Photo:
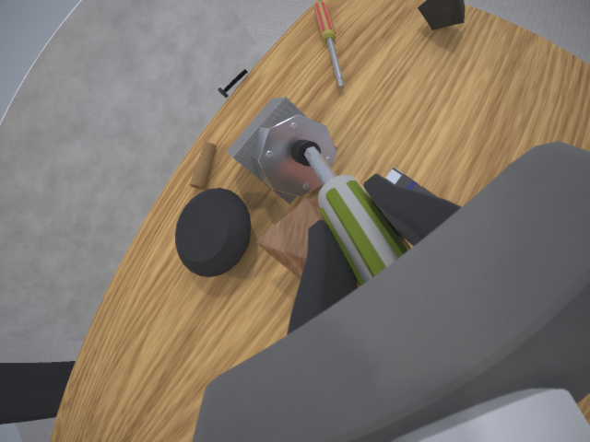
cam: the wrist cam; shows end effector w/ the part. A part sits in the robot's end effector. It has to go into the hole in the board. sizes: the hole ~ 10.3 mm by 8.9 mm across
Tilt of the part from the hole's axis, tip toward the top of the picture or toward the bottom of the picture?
Up
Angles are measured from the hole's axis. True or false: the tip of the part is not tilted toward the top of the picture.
False
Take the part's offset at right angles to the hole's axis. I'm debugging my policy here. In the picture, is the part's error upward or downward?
Upward
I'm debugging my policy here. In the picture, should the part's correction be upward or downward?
Downward
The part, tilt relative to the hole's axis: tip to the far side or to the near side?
Near side
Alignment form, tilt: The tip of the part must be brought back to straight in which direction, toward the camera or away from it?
The tip must be brought back 5° away from the camera.
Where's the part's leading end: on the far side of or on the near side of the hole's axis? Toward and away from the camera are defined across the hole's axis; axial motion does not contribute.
Near side
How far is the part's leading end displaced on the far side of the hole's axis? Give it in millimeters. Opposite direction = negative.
-3.0
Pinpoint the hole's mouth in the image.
(309, 153)
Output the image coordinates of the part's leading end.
(310, 152)
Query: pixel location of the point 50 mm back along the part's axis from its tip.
(342, 198)
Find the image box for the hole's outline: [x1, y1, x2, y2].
[302, 146, 315, 160]
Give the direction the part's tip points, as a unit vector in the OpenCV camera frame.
[-0.29, -0.66, 0.70]
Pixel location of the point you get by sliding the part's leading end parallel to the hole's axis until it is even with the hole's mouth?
(306, 150)
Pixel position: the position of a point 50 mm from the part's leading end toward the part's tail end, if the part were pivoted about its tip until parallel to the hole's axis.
(351, 166)
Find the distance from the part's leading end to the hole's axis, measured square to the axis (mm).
3.3 mm
